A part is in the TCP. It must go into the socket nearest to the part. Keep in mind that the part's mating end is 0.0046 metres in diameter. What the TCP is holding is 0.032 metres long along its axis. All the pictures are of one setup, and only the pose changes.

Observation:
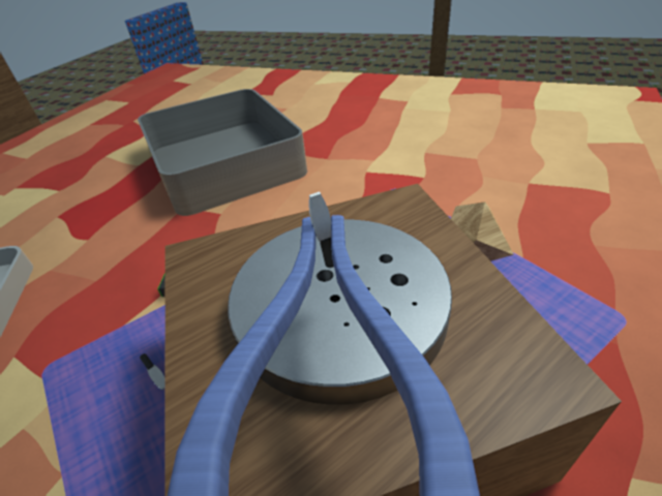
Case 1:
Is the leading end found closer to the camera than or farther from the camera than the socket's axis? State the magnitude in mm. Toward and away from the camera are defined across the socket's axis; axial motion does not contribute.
4 mm closer

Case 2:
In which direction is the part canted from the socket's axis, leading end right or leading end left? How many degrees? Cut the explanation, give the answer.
5° right

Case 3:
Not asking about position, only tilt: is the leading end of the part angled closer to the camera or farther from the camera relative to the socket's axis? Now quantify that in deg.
1° closer
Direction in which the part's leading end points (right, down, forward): [0.17, 0.75, 0.64]
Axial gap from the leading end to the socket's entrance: 24 mm

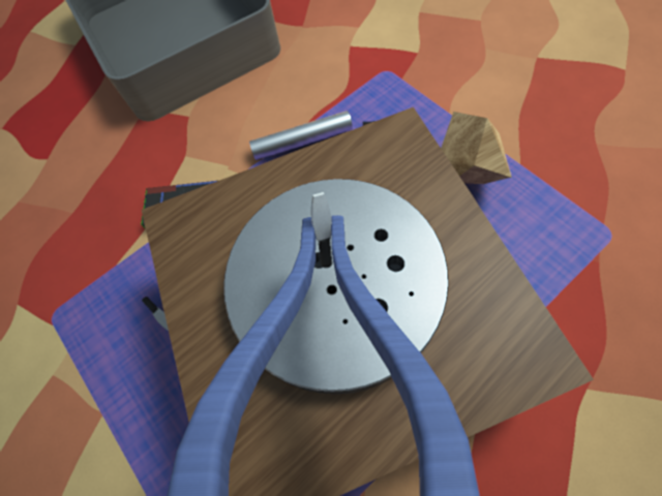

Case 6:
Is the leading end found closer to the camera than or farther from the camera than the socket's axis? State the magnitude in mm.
3 mm farther

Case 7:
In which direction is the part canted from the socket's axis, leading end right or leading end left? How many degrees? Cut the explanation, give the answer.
6° left

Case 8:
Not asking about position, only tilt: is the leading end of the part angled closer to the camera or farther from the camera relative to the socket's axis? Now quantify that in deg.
24° closer
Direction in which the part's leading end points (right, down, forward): [0.08, 0.75, 0.65]
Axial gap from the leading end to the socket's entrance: 21 mm
